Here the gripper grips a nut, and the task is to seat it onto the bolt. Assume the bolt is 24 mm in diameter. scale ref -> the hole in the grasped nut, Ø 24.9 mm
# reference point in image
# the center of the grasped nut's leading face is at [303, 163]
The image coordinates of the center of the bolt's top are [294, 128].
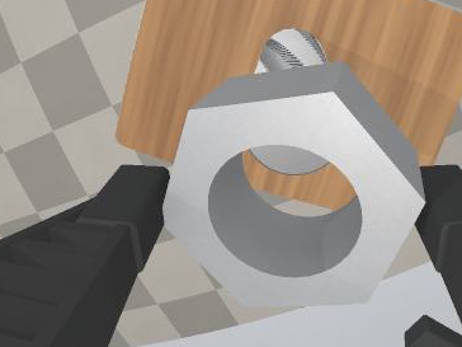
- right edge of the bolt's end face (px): [345, 125]
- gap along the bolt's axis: 10 mm
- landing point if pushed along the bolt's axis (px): [301, 145]
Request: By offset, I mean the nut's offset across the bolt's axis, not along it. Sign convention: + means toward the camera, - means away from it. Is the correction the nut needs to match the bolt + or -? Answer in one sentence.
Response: The correction is +.
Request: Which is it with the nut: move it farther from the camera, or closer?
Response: Move it closer to the camera, 4 mm.
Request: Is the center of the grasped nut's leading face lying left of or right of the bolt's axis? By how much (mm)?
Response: right, 1 mm
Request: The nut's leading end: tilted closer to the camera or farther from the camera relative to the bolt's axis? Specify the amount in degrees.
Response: closer, 1°
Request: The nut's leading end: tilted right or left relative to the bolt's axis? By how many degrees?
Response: right, 11°
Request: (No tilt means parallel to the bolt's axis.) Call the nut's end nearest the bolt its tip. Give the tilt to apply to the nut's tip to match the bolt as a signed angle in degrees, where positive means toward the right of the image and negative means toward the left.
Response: -11°
